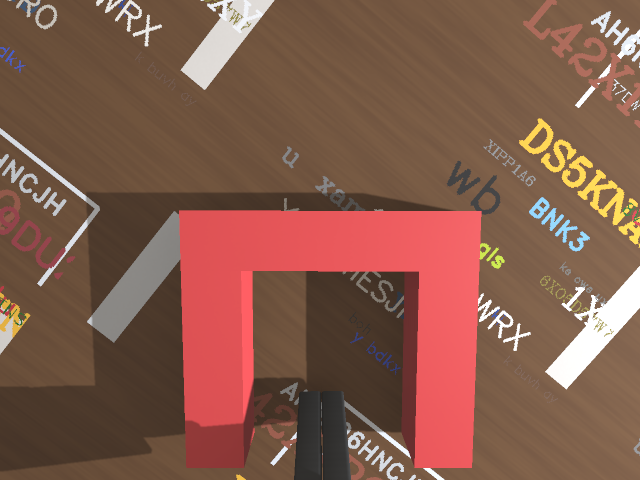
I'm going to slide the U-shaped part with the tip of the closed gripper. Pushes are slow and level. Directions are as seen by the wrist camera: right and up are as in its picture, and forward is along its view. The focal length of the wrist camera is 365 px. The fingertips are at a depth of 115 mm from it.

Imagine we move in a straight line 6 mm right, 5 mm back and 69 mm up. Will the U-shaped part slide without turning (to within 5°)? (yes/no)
yes
